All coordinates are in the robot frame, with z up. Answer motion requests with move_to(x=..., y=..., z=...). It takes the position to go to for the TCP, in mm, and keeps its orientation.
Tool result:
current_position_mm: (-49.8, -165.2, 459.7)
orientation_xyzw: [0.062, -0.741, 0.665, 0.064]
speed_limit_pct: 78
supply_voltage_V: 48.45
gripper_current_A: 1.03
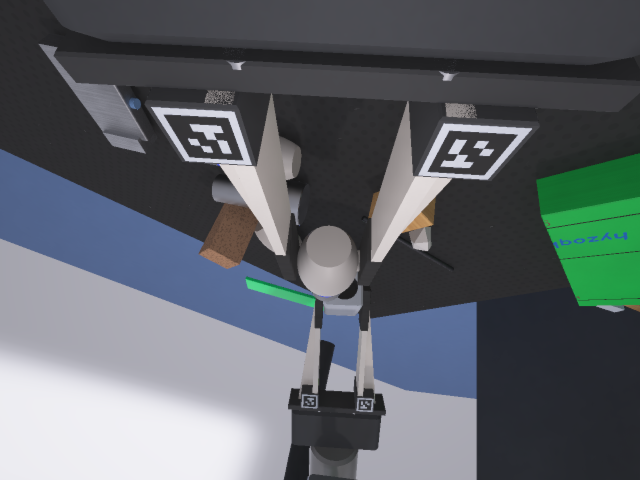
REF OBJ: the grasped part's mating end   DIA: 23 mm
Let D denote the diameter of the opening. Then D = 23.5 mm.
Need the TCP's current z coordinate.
459.7
